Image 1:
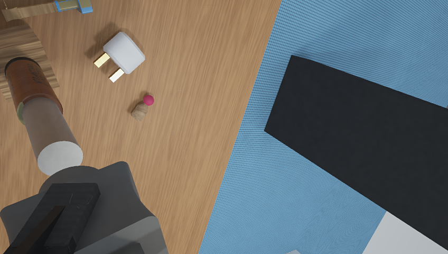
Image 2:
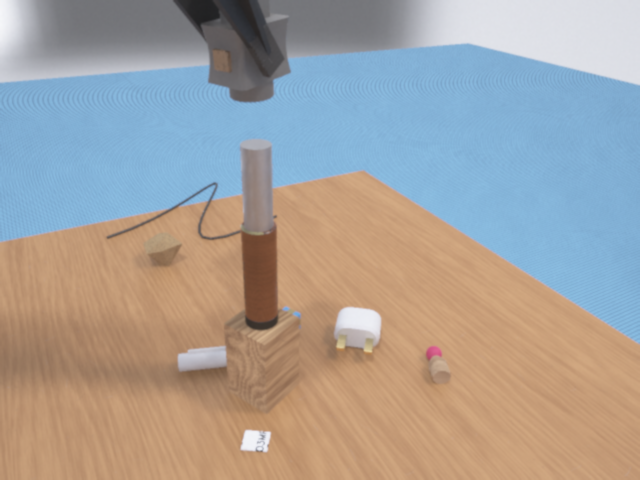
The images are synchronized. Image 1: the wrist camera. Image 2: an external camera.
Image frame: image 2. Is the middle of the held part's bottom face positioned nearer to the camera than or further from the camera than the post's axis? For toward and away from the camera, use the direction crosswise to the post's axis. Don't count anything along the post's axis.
Further
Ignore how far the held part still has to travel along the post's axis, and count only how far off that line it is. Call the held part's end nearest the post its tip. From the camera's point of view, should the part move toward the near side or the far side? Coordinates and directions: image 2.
Toward the near side.
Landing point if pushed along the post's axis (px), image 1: (59,156)
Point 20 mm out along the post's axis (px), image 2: (254,110)
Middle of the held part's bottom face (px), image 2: (252,95)
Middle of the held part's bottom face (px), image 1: (75,192)
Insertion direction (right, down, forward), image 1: [-0.58, -0.44, 0.68]
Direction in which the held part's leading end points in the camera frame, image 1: [-0.52, -0.48, 0.71]
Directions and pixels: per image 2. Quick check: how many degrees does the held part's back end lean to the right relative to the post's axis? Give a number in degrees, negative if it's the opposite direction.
-2
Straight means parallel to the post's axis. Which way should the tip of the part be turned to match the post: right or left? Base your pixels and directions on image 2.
Left
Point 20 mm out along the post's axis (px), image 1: (71,183)
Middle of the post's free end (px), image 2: (255,144)
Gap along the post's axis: 28 mm
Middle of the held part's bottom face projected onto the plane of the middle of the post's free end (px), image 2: (253,143)
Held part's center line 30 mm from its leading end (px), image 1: (92,251)
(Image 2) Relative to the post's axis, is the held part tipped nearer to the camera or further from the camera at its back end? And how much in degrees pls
Nearer, 3°
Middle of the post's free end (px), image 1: (61,159)
